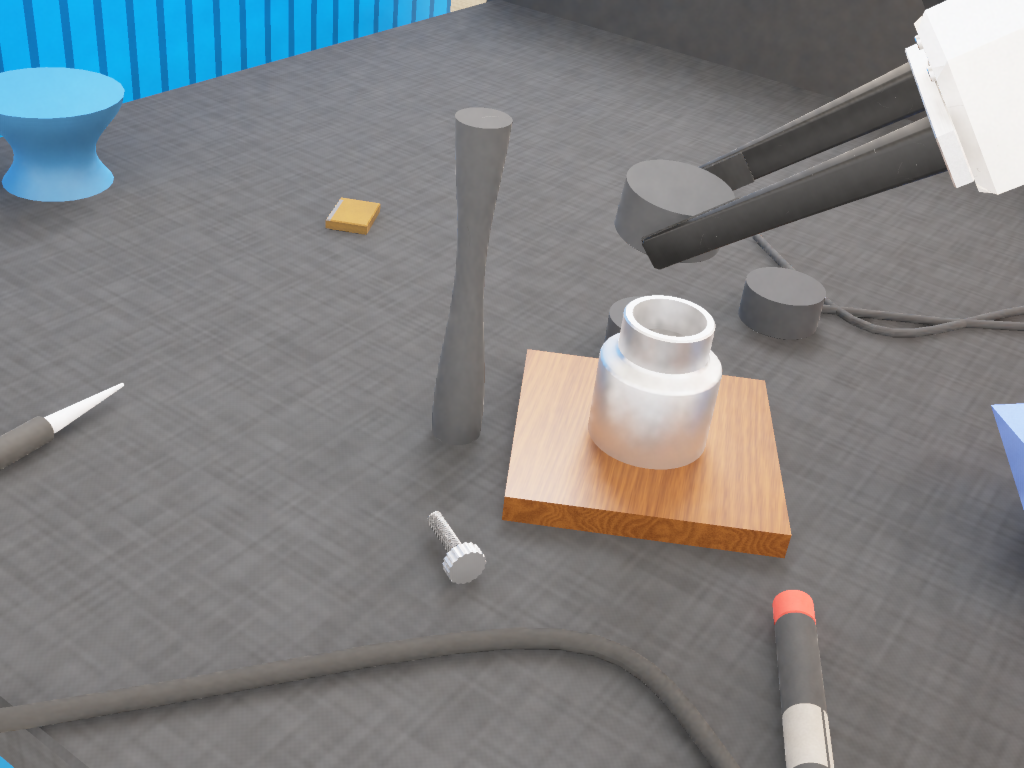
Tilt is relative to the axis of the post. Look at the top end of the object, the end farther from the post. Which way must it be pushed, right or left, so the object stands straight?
Left
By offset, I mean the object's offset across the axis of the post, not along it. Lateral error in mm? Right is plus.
-6.9 mm
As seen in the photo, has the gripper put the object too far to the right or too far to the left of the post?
It has put it too far to the left.
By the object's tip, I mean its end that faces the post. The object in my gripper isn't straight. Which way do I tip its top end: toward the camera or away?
Away from the camera.
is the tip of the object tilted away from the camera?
yes
